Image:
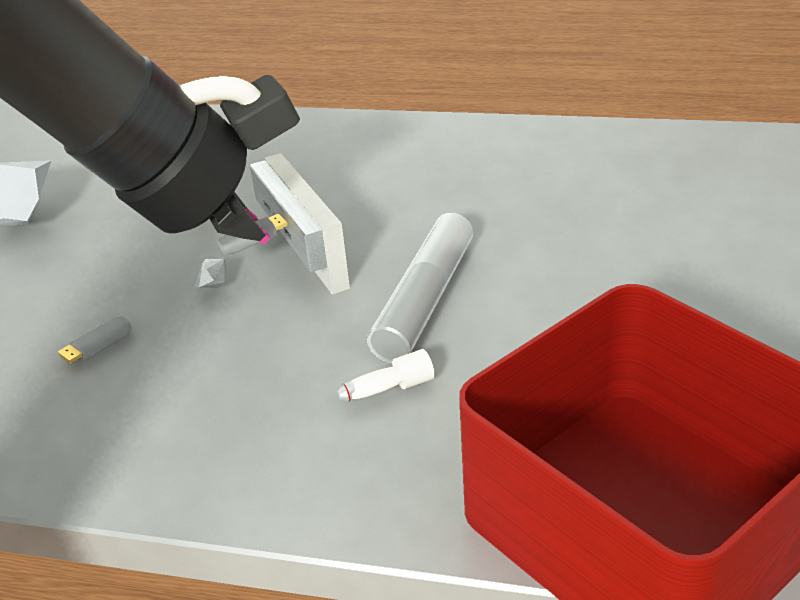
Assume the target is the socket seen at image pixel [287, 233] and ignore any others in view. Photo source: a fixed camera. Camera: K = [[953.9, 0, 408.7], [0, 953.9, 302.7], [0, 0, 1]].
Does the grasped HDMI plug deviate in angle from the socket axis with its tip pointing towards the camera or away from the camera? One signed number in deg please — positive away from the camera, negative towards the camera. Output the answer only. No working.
+2

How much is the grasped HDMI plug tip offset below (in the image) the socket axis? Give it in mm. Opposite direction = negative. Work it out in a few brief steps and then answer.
Tip at [283, 220], socket at [287, 233]
Gap along the axis ≈ 1.3 mm
Pushed straight in, it lands at [285, 219]
Its miss has a component of 13.6 px up in the image
Scale that way ≈ 1.48 px/mm
Offset = 13.6 / 1.48 = 9.2 mm
So: -9.2

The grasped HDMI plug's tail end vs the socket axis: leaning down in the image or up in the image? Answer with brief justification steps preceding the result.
Tip at [283, 220]
30 mm back along its center line: [243, 238]
If it were straight, that would be at [241, 233]
The difference has a component of 5.3 px down in the image
At about 1.51 px/mm, that's 5.3 / 1.51 = 3.5 mm
Its tail end leans asin(3.5 / 30) = 7° that way, so its tip points up in the image
So: Down

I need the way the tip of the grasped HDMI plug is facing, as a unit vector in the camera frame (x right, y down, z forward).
[0.85, -0.42, 0.33]
